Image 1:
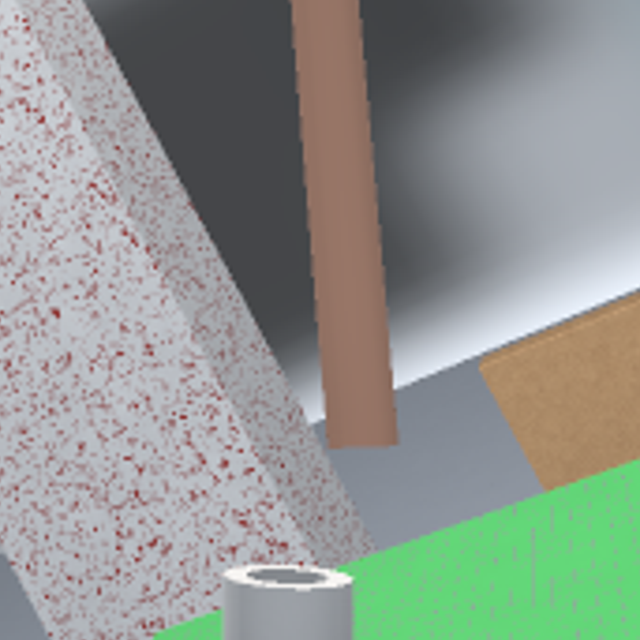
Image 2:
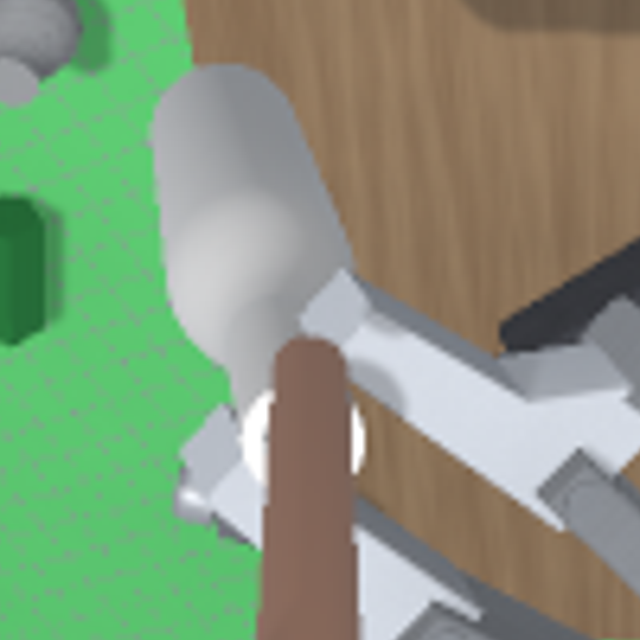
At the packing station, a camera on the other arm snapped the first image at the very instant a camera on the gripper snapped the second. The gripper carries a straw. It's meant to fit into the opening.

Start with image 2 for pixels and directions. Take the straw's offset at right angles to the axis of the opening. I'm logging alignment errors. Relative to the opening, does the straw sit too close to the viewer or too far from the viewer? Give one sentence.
It sits too close to the viewer.
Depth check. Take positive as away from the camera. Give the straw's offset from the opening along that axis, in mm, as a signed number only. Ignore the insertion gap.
-11.4
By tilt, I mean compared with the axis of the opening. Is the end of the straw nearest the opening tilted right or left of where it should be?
right
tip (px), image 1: (363, 447)
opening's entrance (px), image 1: (287, 576)
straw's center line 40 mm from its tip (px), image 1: (331, 80)
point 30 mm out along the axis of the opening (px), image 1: (283, 274)
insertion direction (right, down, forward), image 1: [-0.01, 1.00, -0.08]
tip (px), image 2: (310, 370)
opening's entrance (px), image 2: (302, 440)
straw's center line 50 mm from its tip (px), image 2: (308, 584)
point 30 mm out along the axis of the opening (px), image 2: (333, 560)
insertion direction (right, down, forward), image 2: [0.11, -0.17, 0.98]
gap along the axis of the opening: 12.2 mm
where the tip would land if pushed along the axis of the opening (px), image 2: (299, 332)
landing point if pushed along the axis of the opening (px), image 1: (364, 564)
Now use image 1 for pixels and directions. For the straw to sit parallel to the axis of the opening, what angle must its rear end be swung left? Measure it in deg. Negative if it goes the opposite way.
-4
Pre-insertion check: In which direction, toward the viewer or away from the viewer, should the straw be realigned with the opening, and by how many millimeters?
Toward the viewer, 8.8 mm
